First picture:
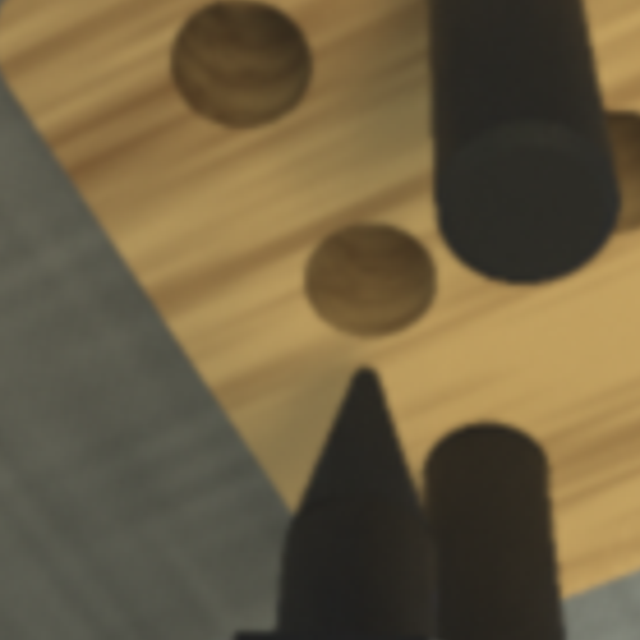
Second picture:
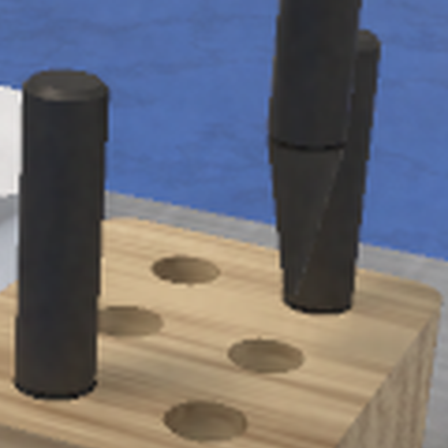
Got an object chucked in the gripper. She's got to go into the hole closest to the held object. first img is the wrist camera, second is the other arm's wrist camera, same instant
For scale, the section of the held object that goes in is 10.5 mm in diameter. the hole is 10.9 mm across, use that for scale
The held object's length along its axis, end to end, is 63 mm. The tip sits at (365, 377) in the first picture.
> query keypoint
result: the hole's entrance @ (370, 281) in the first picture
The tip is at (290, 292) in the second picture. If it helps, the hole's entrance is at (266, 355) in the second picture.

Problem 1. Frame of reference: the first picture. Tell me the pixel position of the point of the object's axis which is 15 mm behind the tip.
(361, 490)
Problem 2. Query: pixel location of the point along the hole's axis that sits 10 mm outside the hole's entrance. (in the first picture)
(369, 347)
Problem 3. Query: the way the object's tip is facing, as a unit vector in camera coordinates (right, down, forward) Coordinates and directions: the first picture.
[0.05, -0.54, 0.84]
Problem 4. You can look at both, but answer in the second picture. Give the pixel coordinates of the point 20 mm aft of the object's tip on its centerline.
(304, 155)
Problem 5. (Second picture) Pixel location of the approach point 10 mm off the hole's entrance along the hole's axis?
(272, 290)
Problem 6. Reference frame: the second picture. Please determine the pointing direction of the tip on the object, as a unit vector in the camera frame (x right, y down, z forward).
[-0.08, 0.91, 0.40]
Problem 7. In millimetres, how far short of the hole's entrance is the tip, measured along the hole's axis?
9.0 mm
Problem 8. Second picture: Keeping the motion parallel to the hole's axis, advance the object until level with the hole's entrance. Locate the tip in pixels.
(285, 351)
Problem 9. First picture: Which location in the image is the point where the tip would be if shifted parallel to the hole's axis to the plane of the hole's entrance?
(367, 316)
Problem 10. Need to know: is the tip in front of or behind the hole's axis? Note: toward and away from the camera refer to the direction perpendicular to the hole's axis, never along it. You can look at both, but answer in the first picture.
behind
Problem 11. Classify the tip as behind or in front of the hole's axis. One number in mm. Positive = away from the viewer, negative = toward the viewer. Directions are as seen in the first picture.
+3.3
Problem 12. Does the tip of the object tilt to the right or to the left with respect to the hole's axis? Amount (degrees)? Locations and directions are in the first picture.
right, 1°
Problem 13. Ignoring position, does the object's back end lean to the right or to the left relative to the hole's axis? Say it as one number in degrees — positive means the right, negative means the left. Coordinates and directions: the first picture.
-1
